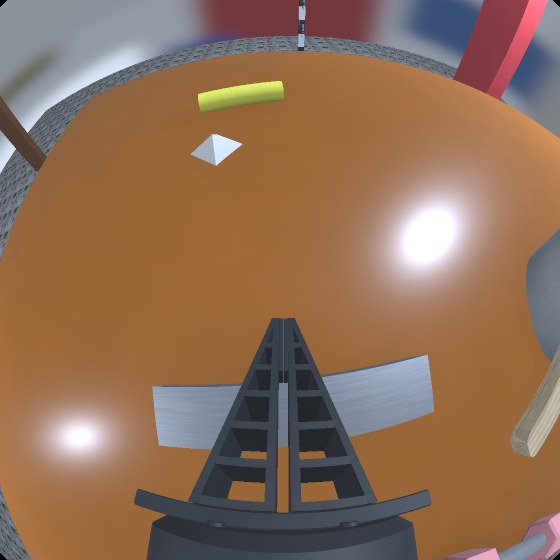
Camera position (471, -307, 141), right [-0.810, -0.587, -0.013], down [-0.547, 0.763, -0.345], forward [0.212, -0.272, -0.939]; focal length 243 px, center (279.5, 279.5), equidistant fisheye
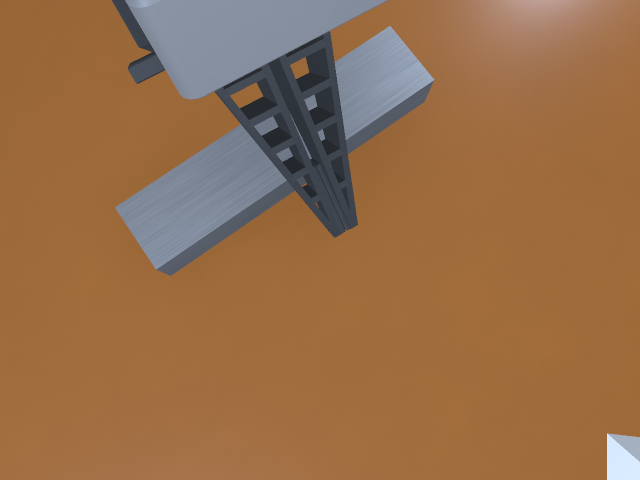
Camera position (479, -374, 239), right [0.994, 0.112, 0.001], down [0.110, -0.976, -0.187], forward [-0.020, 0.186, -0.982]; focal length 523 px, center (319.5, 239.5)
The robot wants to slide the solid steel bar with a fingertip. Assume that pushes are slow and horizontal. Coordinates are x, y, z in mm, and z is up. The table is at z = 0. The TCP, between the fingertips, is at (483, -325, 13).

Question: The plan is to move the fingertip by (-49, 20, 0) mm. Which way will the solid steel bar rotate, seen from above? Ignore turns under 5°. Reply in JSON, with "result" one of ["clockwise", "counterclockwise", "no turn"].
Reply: {"result": "clockwise"}

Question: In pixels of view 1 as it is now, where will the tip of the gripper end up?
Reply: (337, 407)
